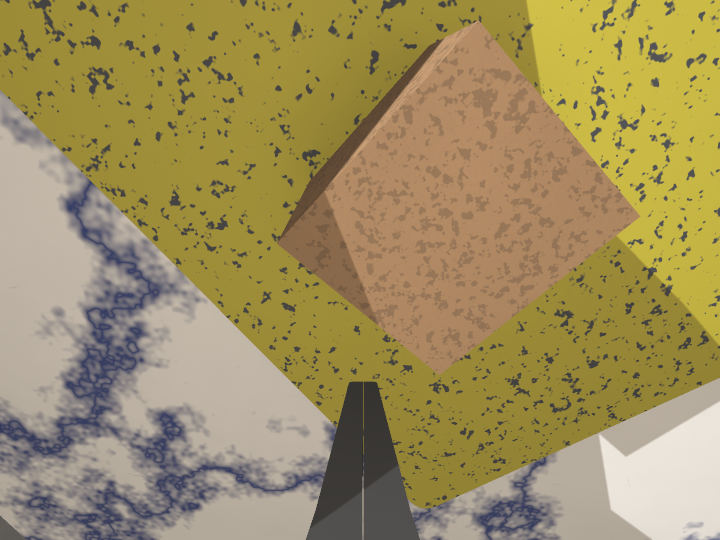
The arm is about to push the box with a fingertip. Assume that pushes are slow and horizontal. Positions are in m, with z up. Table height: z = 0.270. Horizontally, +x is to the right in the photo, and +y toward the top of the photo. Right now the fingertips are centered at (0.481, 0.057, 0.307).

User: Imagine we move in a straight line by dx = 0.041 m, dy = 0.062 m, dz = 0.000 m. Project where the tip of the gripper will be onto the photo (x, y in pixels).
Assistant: (479, 251)

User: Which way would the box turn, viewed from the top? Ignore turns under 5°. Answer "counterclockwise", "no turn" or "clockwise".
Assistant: counterclockwise

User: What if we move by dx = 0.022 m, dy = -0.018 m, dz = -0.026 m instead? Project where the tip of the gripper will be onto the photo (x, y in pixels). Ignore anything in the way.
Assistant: (408, 381)

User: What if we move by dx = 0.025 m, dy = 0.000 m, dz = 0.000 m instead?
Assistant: (422, 390)

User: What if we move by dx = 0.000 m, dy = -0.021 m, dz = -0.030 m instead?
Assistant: (362, 381)
